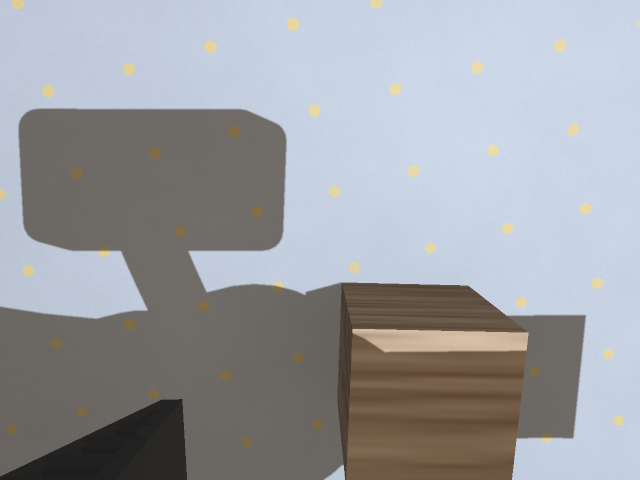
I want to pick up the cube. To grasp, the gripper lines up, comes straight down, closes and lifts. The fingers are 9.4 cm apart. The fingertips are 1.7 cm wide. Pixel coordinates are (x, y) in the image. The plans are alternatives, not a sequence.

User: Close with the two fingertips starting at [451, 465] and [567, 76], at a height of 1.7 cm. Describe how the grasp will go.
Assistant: It's held firmly, and lifts cleanly.

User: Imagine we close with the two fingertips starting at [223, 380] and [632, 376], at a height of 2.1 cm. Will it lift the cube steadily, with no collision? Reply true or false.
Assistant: true

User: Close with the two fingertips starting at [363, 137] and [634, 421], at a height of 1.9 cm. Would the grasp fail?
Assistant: Yes.

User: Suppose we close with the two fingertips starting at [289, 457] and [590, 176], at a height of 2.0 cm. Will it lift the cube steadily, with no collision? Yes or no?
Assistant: Yes

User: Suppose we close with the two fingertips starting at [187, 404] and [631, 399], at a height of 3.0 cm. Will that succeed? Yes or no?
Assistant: Yes

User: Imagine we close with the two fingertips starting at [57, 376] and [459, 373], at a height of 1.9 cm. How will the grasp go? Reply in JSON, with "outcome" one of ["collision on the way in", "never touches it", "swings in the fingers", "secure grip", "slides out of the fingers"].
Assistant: {"outcome": "collision on the way in"}
